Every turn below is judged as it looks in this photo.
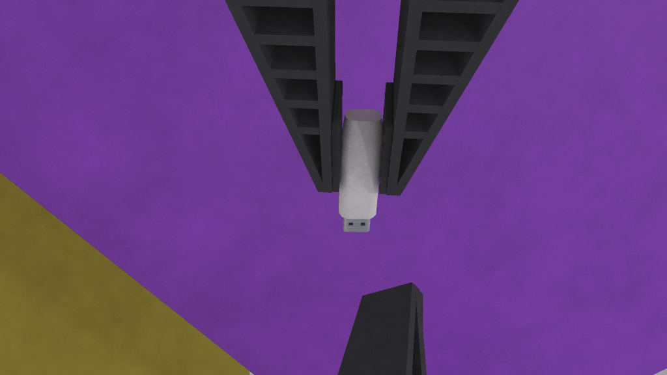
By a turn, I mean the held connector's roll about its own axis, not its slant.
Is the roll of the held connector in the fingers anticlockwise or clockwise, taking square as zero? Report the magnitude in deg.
anticlockwise, 5°
